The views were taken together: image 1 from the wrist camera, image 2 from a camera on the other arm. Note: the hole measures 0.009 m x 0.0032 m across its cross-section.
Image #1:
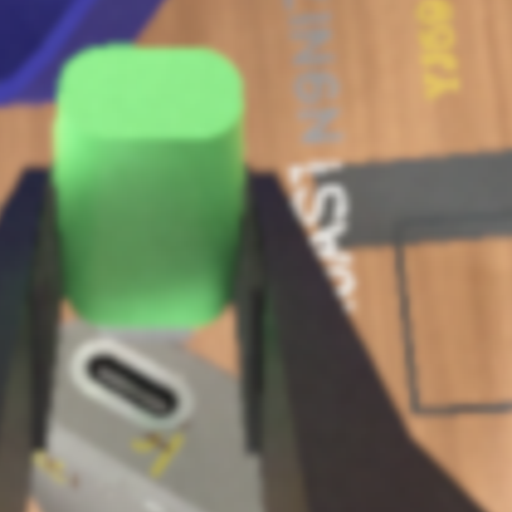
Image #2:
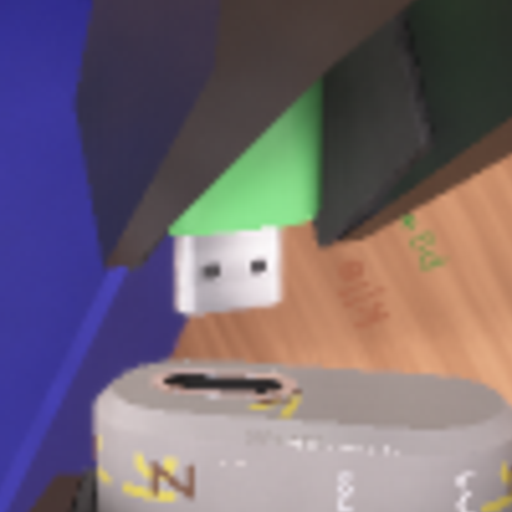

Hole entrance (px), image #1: (131, 385)
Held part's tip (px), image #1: (147, 329)
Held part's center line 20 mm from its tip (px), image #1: (149, 192)
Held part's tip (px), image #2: (230, 306)
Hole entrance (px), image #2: (223, 383)
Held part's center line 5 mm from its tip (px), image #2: (229, 242)
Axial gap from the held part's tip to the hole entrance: 5.3 mm
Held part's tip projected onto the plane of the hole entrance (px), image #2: (231, 372)
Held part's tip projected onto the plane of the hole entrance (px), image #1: (147, 362)
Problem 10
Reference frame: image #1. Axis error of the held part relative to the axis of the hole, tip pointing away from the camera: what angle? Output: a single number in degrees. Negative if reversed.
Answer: 1
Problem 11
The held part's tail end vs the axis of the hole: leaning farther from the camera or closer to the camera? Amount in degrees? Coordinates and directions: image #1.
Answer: 1° closer
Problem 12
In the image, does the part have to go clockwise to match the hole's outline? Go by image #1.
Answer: Yes.
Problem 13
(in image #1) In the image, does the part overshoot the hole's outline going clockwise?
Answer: No.
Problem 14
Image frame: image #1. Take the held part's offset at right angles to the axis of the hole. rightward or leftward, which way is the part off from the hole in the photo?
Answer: rightward
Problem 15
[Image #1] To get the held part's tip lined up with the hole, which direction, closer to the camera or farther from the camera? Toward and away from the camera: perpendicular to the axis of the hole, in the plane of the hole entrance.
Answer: Closer
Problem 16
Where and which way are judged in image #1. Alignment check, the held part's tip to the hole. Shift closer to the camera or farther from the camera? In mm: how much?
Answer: 2.1 mm closer
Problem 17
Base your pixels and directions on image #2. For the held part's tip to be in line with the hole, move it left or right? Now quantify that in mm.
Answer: 0.6 mm left
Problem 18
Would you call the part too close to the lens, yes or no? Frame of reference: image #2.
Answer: No
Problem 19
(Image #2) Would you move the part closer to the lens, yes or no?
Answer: Yes
